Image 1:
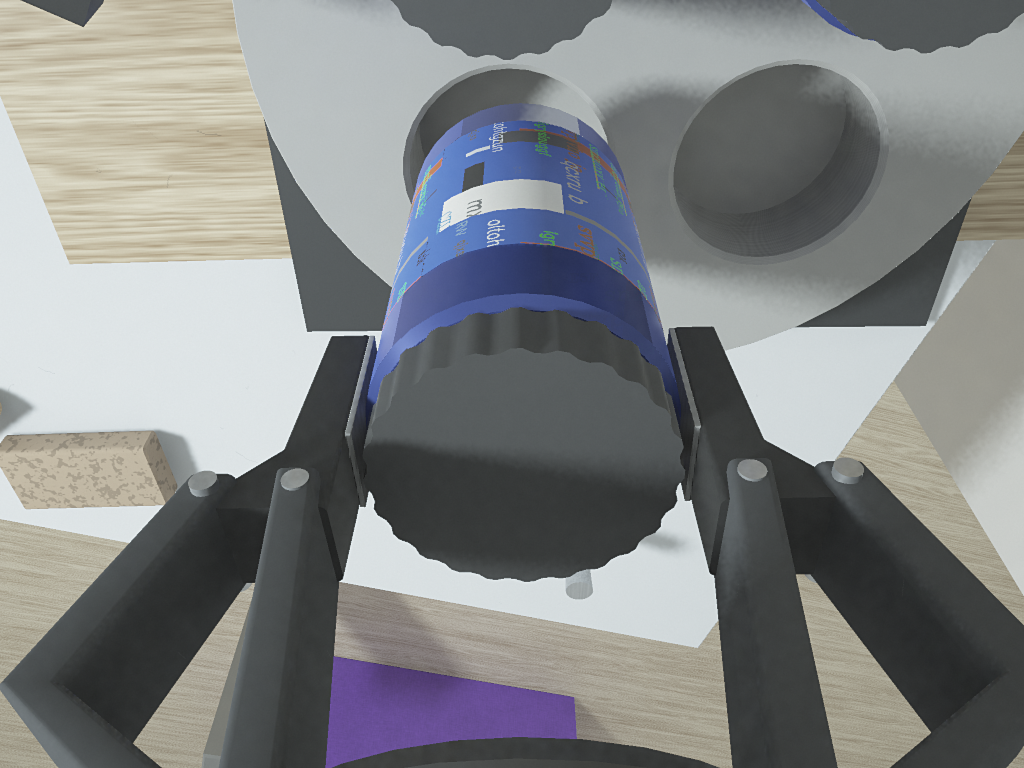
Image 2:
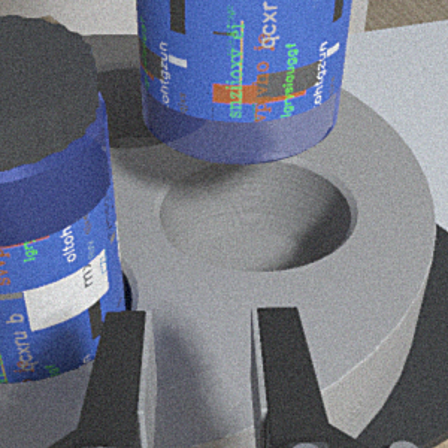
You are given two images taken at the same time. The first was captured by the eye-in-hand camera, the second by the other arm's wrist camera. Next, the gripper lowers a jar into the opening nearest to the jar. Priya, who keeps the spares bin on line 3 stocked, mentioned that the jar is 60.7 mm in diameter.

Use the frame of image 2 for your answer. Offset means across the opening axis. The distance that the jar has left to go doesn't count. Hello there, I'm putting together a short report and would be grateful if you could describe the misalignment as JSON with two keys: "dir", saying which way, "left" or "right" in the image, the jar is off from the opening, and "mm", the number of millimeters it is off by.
{"dir": "left", "mm": 6.3}
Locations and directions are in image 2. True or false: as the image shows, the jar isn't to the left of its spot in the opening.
False
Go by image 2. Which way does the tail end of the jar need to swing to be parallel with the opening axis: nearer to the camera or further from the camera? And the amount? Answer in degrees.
0.0°
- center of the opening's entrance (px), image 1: (509, 173)
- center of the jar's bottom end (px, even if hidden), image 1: (520, 205)
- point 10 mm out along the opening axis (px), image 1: (509, 186)
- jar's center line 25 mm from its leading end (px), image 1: (521, 247)
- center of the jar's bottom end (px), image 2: (239, 114)
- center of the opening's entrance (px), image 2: (255, 206)
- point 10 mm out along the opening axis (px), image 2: (256, 181)
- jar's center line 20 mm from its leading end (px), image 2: (241, 53)
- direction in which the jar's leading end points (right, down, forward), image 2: [0.02, 0.70, 0.72]
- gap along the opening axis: 35.0 mm
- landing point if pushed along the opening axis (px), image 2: (236, 206)
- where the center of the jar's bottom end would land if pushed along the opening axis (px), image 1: (520, 158)
